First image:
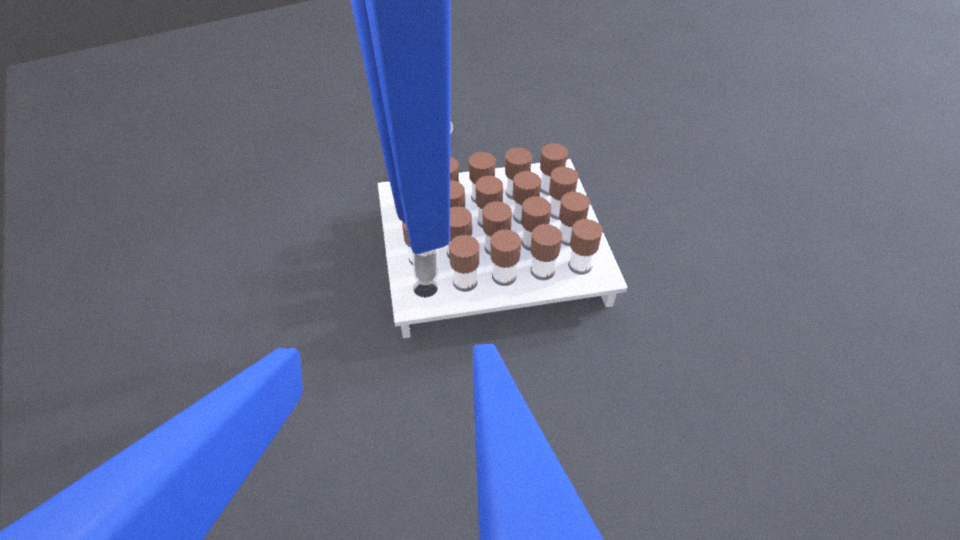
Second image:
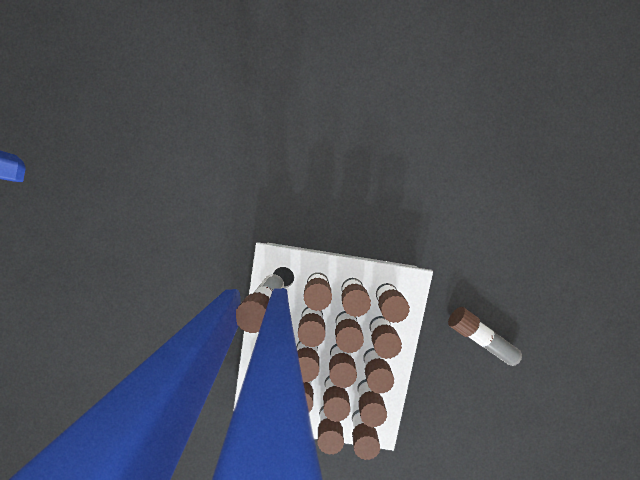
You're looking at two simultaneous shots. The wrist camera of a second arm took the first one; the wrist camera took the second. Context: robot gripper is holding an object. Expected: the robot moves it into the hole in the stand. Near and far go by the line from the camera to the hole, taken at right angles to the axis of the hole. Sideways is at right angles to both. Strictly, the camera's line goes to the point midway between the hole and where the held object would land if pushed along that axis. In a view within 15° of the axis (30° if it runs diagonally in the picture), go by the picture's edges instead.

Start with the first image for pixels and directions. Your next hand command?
Swing the object's back end 2° left and 5° farther from the camera, pivoting on its leading end. Shift the object 1 mm left and 3 mm farther from the camera. Then guide it straight in.
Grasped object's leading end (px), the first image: (425, 275)
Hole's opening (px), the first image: (425, 287)
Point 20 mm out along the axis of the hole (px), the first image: (422, 253)
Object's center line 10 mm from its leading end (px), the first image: (425, 259)
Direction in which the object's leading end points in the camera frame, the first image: [-0.05, 0.58, 0.81]
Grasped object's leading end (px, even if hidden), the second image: (273, 283)
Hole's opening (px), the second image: (283, 277)
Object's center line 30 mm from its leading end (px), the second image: (256, 309)
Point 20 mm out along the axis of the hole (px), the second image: (278, 290)
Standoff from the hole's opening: 11 mm
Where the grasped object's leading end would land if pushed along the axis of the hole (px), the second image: (276, 277)
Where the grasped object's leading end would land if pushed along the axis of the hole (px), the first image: (427, 293)
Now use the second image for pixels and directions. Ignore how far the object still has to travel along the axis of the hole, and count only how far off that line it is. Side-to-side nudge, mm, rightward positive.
3 mm
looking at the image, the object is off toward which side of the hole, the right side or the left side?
the left side
